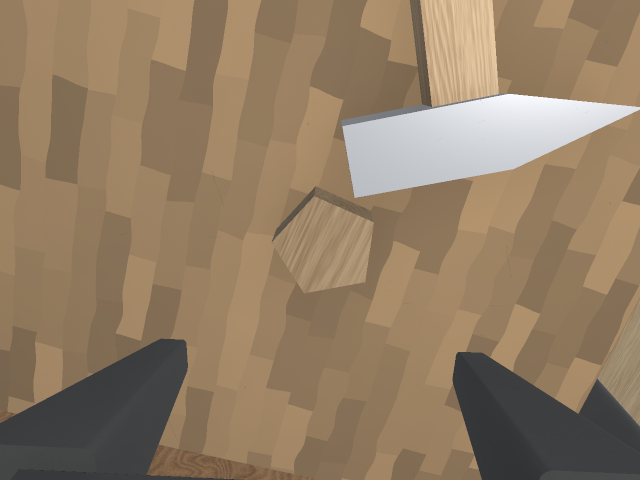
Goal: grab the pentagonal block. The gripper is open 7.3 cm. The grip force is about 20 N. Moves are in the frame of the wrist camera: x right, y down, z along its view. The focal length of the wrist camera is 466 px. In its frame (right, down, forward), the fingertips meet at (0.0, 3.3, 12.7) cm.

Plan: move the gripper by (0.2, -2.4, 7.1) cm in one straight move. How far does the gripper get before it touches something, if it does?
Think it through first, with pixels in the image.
Path of the gripper's tip: (320, 360) to (324, 260)
Height above the table: 12.3 cm to 4.8 cm
Nothing is in the way.
Answer: All the way

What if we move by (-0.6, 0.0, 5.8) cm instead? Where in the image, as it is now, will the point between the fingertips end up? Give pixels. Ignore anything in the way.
(306, 322)

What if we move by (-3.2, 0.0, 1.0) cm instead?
(210, 351)
